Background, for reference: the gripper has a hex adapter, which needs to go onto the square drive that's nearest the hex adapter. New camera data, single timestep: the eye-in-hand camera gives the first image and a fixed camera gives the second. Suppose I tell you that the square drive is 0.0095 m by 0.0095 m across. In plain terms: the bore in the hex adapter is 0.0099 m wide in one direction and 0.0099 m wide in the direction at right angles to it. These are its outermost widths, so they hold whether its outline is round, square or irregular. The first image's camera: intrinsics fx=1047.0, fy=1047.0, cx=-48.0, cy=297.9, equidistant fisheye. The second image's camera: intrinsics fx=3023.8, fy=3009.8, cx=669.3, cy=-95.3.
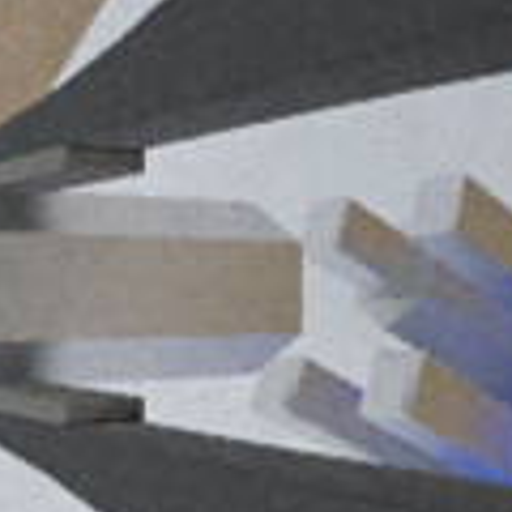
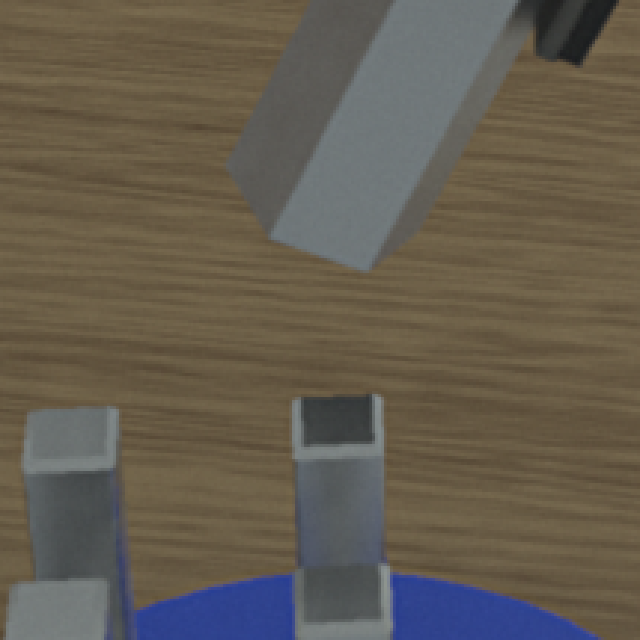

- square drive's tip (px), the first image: (386, 381)
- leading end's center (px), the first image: (255, 288)
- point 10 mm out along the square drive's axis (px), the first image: (338, 353)
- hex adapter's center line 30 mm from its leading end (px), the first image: (33, 287)
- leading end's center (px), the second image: (321, 201)
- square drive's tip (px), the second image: (337, 420)
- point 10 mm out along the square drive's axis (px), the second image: (335, 348)
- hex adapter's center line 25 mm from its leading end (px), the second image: (422, 14)
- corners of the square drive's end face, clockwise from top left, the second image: (299, 396), (374, 393), (376, 444), (299, 448)
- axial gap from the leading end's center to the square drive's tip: 27.6 mm
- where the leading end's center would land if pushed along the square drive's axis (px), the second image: (327, 405)
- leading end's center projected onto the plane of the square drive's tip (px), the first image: (400, 374)
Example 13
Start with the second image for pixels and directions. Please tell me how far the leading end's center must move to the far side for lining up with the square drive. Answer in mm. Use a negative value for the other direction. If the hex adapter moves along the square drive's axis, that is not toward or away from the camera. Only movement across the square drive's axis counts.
-2.3
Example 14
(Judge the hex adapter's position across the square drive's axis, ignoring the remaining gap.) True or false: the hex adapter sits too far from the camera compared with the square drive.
True
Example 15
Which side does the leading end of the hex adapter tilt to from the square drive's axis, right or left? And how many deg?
left, 24°
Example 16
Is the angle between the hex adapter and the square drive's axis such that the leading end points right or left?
left
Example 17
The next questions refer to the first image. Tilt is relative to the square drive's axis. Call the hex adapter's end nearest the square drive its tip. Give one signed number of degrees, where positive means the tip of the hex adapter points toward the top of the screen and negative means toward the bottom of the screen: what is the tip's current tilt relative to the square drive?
23
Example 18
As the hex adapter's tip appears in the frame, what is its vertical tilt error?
Tip tilted up
